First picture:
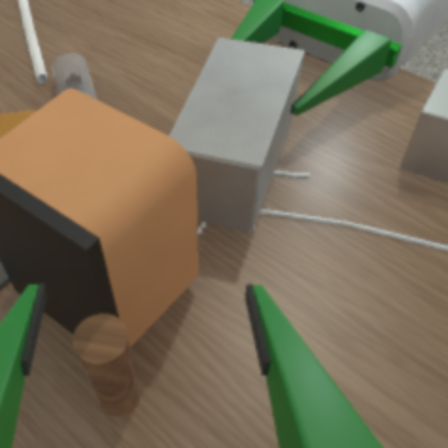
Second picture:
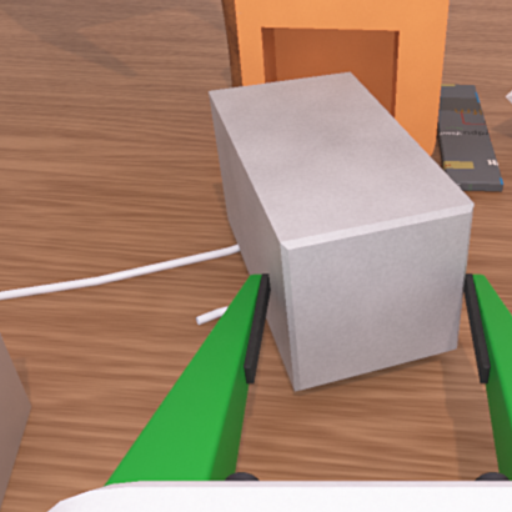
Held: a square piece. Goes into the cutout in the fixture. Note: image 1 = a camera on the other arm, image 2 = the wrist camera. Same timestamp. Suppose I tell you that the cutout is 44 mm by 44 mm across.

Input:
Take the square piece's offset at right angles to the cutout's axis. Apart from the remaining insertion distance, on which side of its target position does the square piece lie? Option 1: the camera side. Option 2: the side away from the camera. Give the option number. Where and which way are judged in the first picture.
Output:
1
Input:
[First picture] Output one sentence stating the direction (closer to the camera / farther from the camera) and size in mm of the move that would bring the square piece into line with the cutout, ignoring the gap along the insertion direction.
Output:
Move it 3.2 mm farther from the camera.
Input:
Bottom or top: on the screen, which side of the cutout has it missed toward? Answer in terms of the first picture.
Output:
bottom
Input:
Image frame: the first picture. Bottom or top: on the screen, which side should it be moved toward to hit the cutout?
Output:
top
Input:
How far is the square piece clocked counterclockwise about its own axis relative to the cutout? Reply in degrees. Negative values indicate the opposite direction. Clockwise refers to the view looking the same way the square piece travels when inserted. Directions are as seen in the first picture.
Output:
1
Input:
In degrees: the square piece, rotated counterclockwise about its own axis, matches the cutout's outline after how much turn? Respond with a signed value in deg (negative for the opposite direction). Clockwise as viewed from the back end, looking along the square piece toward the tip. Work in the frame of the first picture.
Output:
-1
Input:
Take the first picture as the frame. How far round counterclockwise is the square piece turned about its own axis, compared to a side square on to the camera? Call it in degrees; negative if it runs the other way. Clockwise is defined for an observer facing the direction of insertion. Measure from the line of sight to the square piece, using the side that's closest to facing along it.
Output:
-14
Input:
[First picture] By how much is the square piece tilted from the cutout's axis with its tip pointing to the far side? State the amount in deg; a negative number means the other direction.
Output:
-11
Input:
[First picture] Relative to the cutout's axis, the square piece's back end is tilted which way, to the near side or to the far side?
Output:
Far side
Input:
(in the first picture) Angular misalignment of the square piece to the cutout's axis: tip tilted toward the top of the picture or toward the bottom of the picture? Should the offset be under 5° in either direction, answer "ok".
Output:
Down
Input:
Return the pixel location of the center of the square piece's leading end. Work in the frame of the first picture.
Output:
(209, 193)
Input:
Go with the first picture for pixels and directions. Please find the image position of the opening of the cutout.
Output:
(143, 215)
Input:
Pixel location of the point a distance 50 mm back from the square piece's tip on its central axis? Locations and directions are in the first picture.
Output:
(240, 120)
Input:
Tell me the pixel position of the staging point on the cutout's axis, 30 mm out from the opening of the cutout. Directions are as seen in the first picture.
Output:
(187, 174)
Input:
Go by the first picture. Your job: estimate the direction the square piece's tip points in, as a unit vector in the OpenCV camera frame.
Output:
[-0.35, 0.80, -0.48]
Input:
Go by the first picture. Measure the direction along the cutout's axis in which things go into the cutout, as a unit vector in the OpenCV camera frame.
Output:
[-0.65, 0.66, -0.36]
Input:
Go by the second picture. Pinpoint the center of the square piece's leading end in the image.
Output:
(285, 146)
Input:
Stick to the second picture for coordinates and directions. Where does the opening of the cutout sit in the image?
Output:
(330, 95)
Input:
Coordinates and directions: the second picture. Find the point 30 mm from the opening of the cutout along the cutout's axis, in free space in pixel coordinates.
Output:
(326, 134)
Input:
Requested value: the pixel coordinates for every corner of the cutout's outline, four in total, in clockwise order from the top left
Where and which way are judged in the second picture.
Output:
(260, 27), (399, 30), (392, 156), (270, 153)
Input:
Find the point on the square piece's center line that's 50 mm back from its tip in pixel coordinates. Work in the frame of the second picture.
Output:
(336, 230)
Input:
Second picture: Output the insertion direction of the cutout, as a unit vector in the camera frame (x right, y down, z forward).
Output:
[0.00, -0.63, 0.78]
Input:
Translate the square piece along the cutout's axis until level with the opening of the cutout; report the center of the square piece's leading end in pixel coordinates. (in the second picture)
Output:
(294, 106)
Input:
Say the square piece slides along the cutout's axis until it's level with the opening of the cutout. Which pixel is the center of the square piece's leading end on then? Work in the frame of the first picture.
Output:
(166, 235)
